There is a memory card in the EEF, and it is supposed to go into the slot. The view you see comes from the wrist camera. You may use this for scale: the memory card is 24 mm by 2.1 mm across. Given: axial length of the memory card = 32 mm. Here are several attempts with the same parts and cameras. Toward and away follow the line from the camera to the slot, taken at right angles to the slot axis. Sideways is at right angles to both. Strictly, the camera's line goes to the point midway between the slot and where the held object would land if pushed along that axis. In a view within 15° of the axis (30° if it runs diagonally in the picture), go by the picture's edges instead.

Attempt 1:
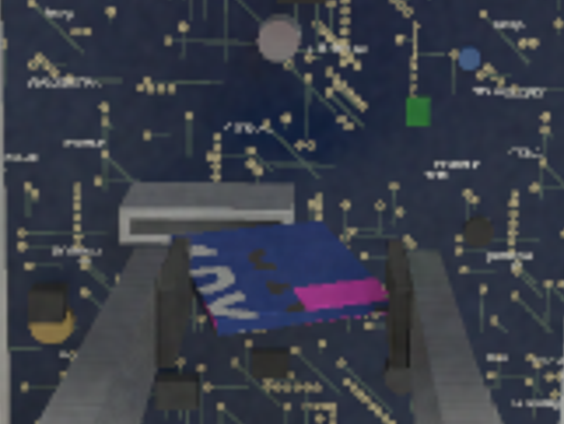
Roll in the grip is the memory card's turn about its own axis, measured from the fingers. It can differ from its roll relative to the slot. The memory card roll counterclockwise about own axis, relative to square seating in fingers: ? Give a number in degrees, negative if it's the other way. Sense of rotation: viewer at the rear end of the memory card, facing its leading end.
0

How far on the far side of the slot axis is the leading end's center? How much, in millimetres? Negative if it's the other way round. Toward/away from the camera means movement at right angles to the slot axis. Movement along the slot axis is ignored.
-3

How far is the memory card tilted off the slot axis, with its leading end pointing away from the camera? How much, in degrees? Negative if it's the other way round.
+5

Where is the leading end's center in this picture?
(247, 233)

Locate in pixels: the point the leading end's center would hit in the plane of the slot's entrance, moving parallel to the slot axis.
(250, 218)

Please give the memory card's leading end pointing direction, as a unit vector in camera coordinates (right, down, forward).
[-0.37, -0.15, 0.92]

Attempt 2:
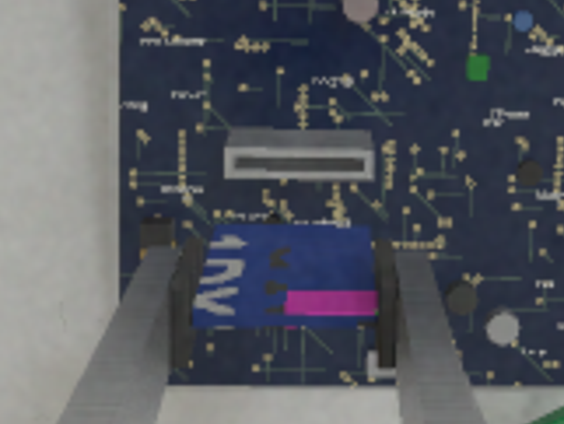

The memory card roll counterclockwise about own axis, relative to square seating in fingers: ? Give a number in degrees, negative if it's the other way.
0

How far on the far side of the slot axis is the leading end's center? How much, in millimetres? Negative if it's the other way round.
0

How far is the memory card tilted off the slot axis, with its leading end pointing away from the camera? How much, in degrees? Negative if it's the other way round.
0

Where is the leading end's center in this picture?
(293, 230)

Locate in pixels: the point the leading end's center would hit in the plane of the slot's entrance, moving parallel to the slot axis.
(298, 164)

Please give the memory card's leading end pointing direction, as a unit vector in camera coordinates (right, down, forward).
[-0.06, -0.16, 0.98]

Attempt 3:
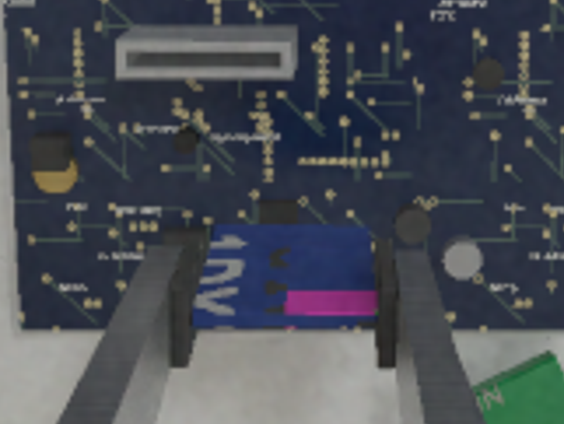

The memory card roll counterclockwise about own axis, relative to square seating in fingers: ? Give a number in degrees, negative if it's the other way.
0

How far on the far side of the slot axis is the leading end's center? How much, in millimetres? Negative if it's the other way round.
+19

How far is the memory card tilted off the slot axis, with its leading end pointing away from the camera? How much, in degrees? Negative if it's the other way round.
+1

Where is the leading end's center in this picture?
(293, 230)

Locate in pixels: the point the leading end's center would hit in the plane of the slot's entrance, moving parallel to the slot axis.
(295, 218)

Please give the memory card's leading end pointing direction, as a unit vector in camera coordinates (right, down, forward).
[-0.06, -0.16, 0.98]

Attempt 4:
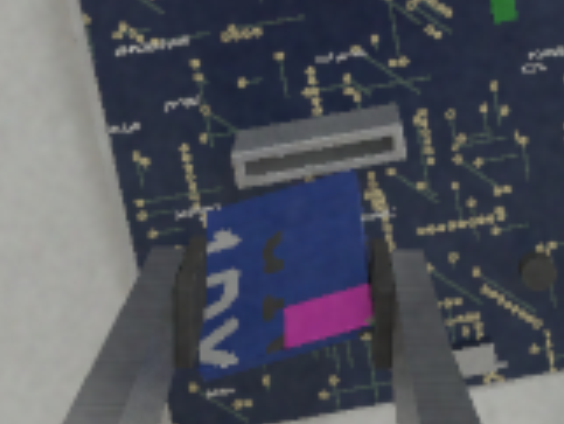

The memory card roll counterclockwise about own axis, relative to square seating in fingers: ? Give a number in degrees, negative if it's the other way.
+19

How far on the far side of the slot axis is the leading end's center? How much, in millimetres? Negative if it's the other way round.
+4

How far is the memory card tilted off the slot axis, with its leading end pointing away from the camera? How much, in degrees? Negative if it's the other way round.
-21

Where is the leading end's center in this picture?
(282, 194)

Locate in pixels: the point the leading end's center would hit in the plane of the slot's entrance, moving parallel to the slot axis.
(284, 179)

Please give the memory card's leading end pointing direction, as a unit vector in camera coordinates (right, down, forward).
[-0.11, -0.50, 0.86]

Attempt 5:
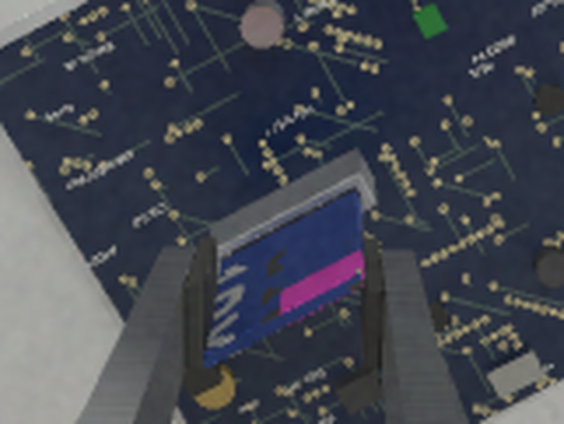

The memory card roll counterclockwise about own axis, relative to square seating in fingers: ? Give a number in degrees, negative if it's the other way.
+30

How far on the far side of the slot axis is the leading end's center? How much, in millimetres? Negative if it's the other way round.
0

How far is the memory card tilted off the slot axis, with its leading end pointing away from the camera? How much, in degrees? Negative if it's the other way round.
0

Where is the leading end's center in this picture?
(291, 230)

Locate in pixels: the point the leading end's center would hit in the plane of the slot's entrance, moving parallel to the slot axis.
(291, 230)

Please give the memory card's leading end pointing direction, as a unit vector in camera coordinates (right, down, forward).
[-0.06, -0.16, 0.98]

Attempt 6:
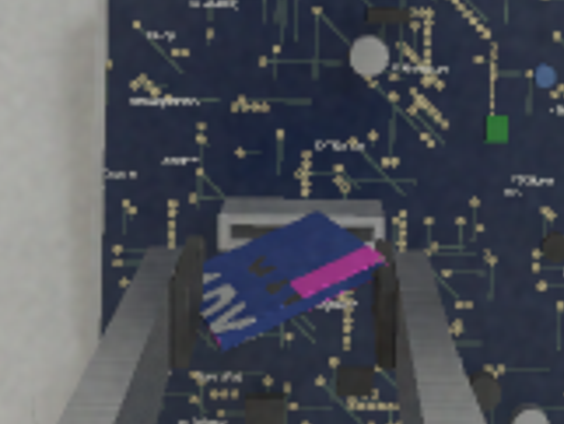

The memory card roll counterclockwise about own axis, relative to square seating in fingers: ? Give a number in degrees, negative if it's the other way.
+22

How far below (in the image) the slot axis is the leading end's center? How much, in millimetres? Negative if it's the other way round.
-1

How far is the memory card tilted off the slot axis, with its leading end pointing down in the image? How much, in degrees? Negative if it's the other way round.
0

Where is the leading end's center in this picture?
(251, 247)

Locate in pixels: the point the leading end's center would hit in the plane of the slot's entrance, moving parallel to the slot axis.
(256, 227)

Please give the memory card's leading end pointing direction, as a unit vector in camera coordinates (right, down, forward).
[-0.35, -0.02, 0.94]

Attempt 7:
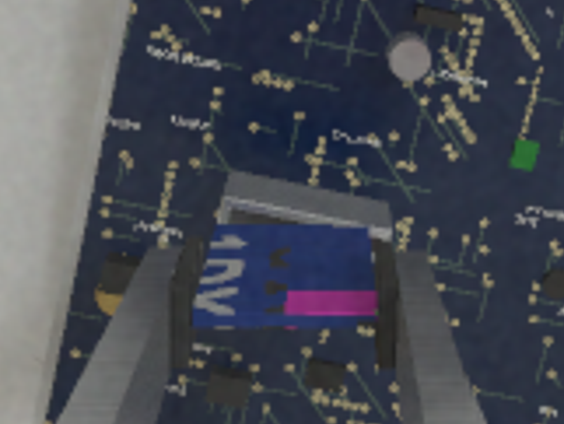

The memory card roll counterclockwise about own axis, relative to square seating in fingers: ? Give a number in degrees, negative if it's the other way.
0

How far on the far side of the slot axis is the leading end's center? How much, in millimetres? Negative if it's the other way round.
-1

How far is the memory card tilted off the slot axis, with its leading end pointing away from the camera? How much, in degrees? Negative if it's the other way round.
0

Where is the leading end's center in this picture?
(293, 230)

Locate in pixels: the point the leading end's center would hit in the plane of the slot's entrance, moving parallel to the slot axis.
(293, 224)

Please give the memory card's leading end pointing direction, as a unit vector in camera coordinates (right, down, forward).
[-0.06, -0.16, 0.98]

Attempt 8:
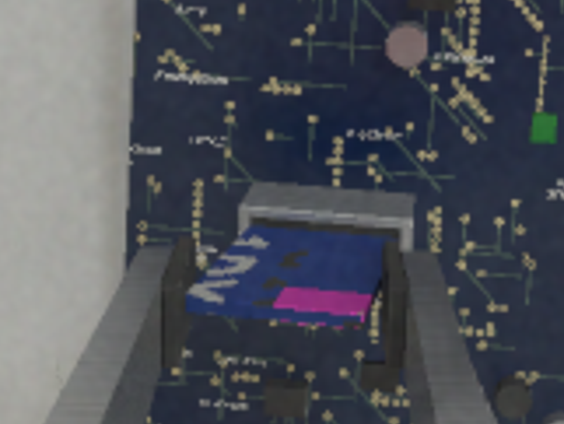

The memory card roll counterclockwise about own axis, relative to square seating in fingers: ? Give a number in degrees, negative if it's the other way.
0

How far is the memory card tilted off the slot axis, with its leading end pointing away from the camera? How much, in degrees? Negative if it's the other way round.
0

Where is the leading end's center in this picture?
(323, 237)

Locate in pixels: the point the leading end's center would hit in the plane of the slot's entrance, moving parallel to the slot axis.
(325, 231)

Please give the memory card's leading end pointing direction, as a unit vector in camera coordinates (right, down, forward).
[0.14, -0.10, 0.99]
